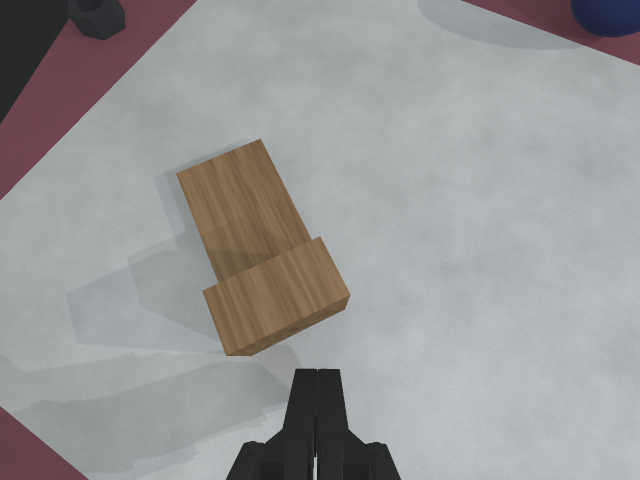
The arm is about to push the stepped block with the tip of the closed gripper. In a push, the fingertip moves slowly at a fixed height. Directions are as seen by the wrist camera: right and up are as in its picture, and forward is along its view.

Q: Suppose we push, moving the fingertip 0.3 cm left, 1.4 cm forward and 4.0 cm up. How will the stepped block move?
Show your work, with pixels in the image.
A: The push goes from [317, 387] to [313, 297].
In the image, it goes mostly up.
The center of mass is at [267, 265].
The push's line passes right of the center of mass.
Pushing up, right of the center of mass, turns it counterclockwise.
Answer: It slides, and turns counterclockwise by about 10° (seen from above).

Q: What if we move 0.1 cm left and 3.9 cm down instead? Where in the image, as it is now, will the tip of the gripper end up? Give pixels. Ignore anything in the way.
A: [315, 470]

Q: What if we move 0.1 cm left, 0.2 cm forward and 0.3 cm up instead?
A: [316, 379]
